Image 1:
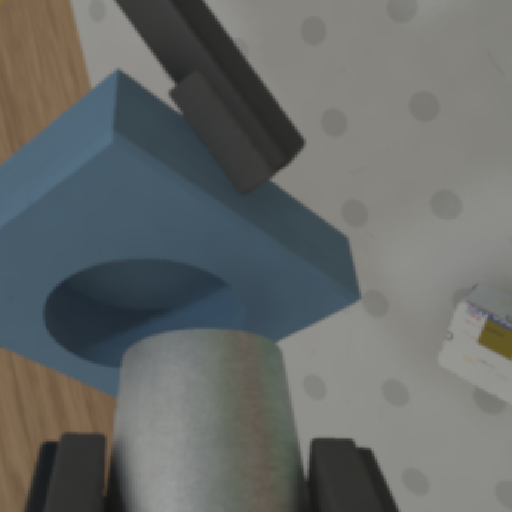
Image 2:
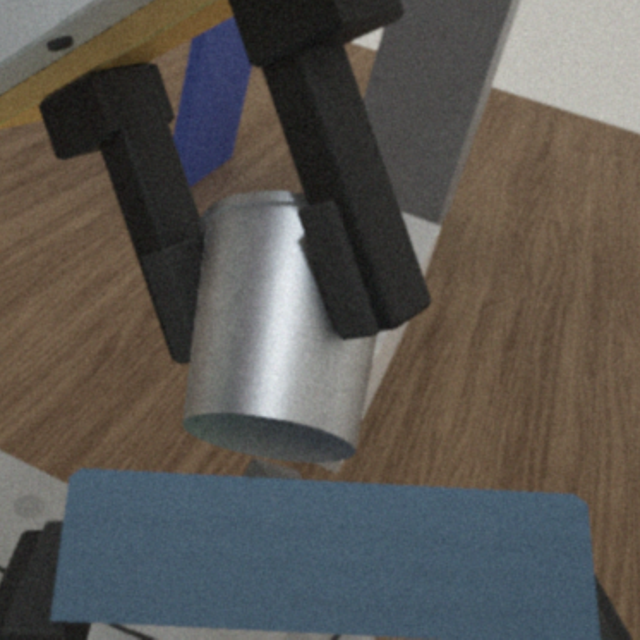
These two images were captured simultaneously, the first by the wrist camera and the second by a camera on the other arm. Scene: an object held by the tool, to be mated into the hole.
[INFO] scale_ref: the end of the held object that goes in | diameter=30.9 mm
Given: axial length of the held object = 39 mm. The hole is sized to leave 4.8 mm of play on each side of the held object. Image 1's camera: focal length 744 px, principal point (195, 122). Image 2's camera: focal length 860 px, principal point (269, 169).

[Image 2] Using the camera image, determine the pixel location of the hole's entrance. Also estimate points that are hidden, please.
(318, 496)

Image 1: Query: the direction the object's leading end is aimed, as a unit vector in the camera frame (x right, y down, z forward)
[-0.02, -0.79, 0.61]

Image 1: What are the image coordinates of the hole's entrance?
(144, 319)

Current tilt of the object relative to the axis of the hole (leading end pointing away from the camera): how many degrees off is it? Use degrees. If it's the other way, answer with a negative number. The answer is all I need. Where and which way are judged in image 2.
-7

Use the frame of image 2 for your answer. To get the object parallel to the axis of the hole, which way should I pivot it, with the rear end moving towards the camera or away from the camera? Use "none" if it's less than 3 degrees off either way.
towards

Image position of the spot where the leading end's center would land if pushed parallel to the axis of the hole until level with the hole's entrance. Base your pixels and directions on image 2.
(265, 495)

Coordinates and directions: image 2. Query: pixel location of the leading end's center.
(268, 439)

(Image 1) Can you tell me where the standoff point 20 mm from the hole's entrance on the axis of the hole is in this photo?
(141, 415)

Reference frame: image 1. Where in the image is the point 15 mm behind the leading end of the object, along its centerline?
(205, 442)

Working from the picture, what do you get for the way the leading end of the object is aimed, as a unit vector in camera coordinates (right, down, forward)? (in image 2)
[-0.15, 0.85, -0.50]

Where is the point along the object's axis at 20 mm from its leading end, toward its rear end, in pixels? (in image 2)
(284, 331)

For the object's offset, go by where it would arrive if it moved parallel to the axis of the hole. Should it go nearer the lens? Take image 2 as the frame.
Yes

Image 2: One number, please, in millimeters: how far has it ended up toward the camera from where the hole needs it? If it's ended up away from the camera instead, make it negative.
-7.3 mm

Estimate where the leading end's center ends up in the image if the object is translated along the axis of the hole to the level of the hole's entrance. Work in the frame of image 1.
(201, 318)

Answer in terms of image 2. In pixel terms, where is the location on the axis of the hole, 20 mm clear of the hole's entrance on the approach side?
(321, 372)

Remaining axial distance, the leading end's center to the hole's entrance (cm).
0.93 cm

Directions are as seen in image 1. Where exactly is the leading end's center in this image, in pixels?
(203, 360)

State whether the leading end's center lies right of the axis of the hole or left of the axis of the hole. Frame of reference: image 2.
left

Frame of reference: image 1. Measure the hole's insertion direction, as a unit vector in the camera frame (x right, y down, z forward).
[-0.02, -0.68, 0.73]

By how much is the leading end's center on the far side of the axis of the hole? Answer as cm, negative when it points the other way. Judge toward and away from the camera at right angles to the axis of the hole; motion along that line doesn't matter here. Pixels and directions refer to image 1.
-0.04
